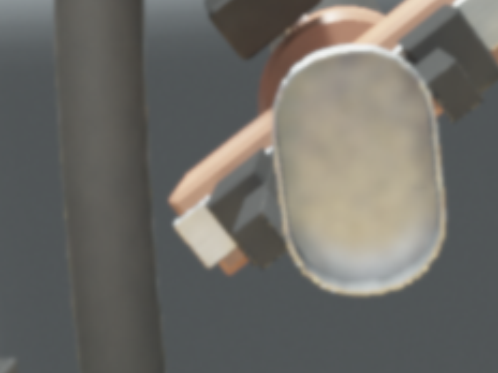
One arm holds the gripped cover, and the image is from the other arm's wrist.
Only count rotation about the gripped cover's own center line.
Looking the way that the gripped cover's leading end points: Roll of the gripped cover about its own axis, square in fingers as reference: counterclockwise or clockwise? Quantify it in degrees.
30.7° counterclockwise
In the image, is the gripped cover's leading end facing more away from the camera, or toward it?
Toward
